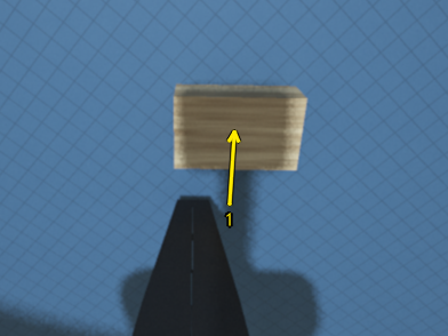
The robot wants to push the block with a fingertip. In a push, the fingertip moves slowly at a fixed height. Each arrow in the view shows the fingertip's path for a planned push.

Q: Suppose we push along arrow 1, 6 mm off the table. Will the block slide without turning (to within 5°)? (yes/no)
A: yes
